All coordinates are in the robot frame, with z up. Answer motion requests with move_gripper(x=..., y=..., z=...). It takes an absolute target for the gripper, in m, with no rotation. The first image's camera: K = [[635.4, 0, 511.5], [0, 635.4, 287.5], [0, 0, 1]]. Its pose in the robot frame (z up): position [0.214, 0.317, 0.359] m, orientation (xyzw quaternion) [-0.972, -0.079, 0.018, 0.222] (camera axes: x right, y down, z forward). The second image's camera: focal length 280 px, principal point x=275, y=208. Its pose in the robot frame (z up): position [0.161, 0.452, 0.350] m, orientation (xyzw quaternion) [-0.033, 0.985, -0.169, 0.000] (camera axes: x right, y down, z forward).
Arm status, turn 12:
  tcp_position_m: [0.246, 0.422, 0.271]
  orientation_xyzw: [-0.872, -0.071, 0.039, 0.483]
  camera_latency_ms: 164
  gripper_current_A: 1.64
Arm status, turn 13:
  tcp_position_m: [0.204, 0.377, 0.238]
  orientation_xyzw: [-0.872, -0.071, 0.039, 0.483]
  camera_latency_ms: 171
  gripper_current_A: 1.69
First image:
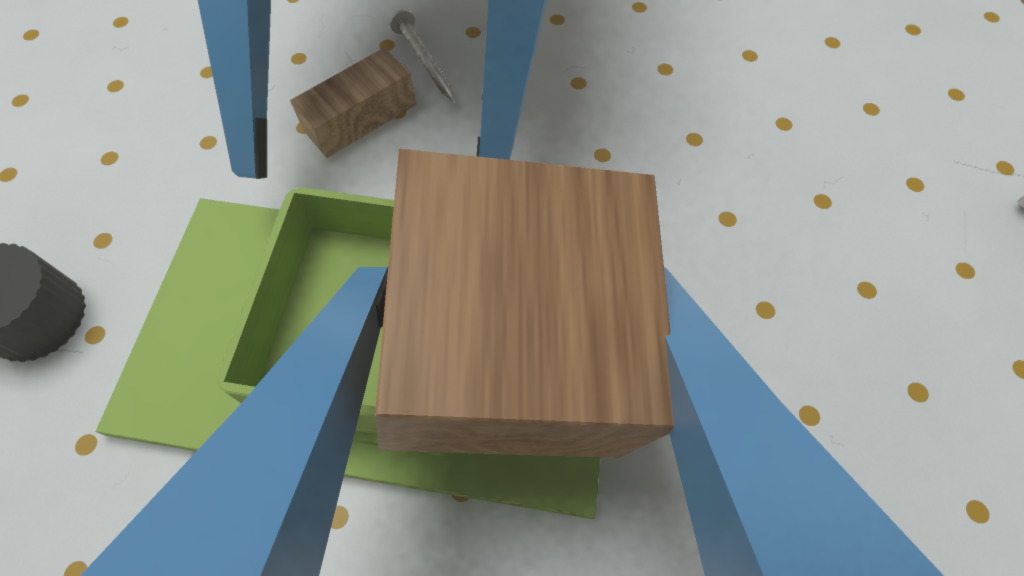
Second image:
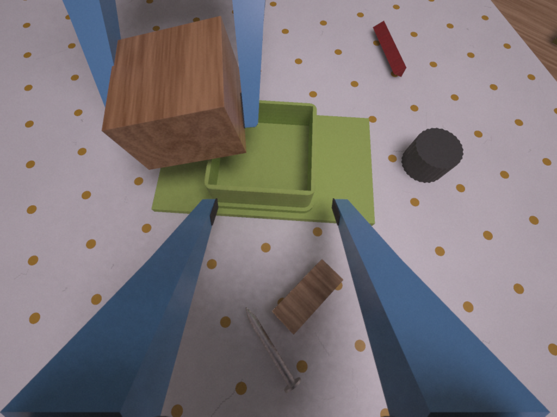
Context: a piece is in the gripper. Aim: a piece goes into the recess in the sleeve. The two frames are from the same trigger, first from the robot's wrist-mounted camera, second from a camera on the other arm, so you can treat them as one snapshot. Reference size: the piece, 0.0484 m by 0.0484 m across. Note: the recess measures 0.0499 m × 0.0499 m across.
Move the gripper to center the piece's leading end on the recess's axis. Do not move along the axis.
move_gripper(x=0.170, y=0.384, z=0.238)
